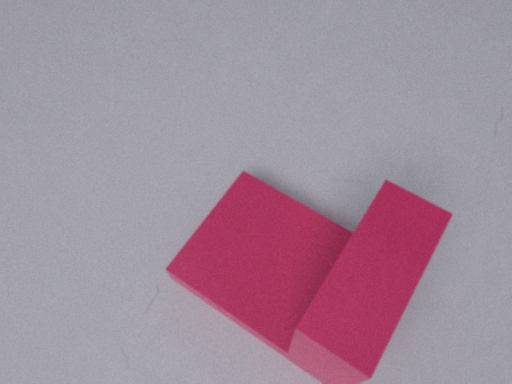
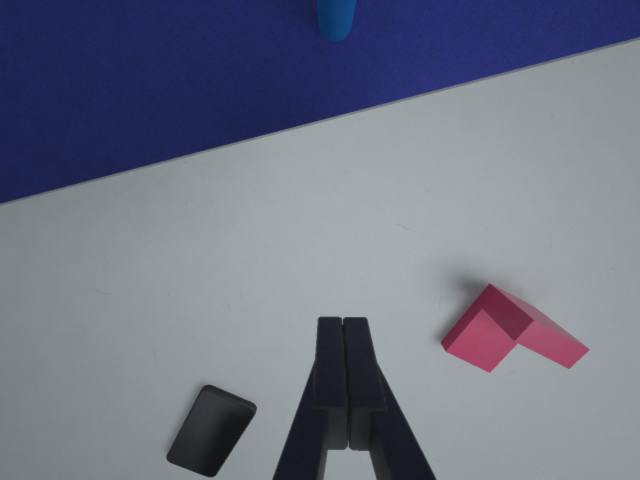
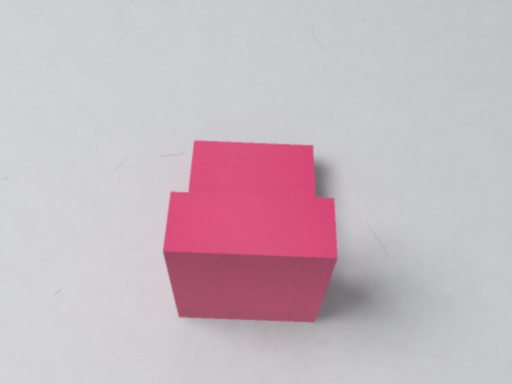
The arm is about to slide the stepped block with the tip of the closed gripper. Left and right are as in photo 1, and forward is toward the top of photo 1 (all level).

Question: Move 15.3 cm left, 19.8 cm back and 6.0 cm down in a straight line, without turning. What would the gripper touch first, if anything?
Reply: Nothing
